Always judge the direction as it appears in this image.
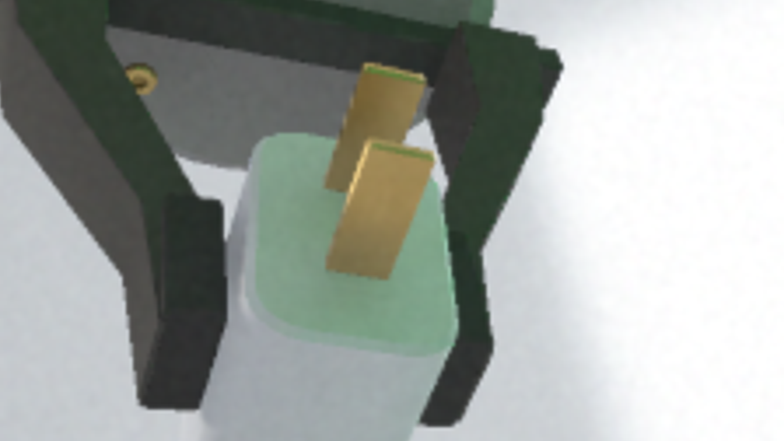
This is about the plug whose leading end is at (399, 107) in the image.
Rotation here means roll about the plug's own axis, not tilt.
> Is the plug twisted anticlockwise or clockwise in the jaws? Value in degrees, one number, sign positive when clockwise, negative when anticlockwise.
5
